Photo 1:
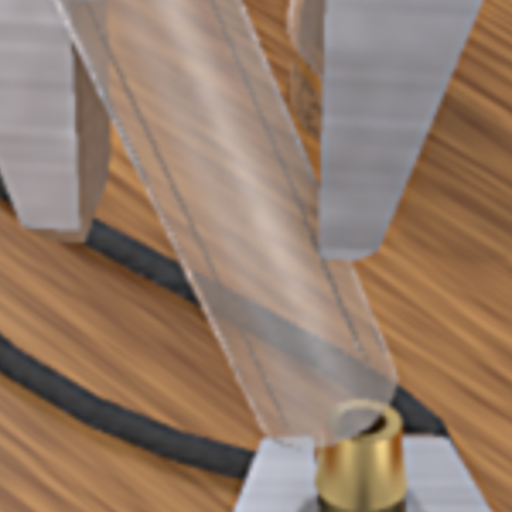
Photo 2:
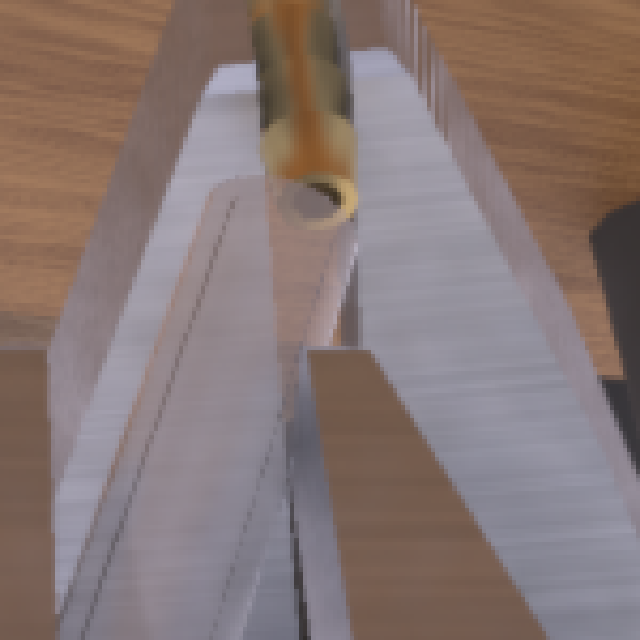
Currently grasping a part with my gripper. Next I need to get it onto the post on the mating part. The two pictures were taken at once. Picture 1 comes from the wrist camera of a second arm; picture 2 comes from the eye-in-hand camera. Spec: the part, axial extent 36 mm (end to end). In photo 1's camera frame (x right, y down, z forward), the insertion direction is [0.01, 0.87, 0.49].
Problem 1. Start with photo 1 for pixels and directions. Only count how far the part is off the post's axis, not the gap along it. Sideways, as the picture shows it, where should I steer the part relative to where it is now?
Further right

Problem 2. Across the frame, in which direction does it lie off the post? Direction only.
left

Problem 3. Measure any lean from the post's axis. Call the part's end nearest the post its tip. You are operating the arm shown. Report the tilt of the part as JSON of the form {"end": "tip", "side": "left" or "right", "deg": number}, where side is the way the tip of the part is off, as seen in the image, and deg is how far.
{"end": "tip", "side": "right", "deg": 20}

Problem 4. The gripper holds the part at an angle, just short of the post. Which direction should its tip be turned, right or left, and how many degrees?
Left, 20 degrees

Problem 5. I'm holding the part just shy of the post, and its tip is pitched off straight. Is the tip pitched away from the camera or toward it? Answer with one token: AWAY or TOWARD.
AWAY

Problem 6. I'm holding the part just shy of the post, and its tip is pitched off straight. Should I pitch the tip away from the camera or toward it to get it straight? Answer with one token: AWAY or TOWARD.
TOWARD
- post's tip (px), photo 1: (363, 421)
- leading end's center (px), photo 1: (328, 397)
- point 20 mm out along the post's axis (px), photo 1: (375, 159)
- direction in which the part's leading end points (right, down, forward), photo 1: [0.36, 0.75, 0.55]
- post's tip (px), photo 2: (317, 201)
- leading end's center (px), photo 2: (281, 223)
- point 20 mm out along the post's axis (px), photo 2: (357, 445)
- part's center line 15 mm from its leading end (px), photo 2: (218, 418)
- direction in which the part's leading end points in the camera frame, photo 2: [0.34, -0.71, 0.62]
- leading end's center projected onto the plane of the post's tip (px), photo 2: (279, 203)
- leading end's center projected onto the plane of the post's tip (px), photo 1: (327, 419)
